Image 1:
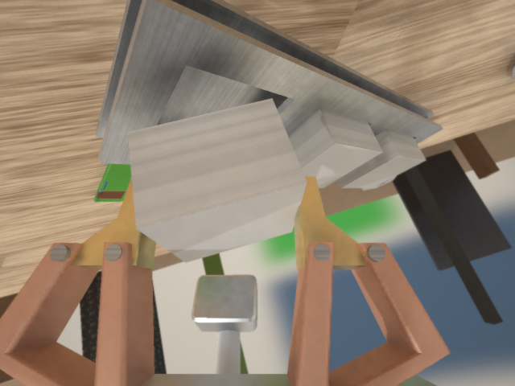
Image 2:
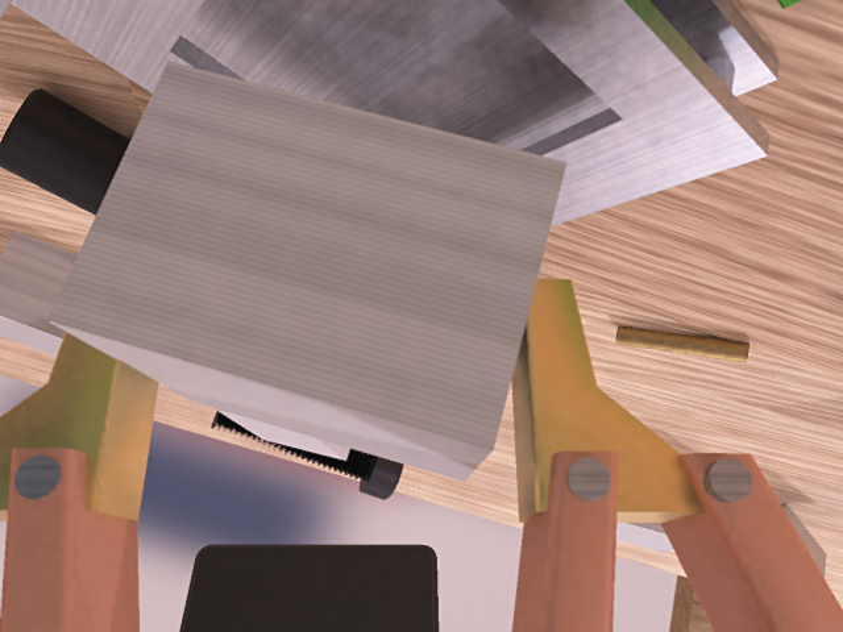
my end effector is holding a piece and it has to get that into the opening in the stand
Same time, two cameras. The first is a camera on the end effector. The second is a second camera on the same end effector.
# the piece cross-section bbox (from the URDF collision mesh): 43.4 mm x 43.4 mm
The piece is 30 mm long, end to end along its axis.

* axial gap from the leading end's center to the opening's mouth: 16 mm
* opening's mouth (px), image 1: [218, 125]
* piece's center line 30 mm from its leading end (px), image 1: [233, 230]

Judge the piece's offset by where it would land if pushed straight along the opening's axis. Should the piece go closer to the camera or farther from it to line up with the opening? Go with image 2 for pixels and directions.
Closer

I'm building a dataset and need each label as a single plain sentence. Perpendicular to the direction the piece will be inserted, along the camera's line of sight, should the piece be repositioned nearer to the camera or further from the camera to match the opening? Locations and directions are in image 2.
It should be repositioned nearer to the camera.
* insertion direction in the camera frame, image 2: [0.29, -0.88, 0.37]
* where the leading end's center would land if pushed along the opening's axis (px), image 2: [409, 113]
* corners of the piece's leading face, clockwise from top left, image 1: [127, 132], [272, 98], [270, 170], [174, 195]
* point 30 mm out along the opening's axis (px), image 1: [237, 192]
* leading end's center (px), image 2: [375, 203]
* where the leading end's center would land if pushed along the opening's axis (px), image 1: [205, 121]

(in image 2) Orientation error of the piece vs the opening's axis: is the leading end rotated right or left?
left
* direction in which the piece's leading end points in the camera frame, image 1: [-0.28, -0.86, 0.42]
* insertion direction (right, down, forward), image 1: [-0.29, -0.90, 0.33]
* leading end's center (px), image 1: [214, 155]
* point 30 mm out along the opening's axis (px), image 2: [302, 272]

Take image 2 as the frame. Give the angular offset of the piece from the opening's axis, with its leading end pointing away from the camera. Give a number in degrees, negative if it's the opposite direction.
-5

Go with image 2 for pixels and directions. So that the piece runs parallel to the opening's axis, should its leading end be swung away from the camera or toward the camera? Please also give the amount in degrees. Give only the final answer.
away, 5°
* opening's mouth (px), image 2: [379, 82]

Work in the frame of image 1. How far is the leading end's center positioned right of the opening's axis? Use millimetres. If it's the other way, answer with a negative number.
-4

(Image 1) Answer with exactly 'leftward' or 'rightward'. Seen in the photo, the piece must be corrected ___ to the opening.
rightward
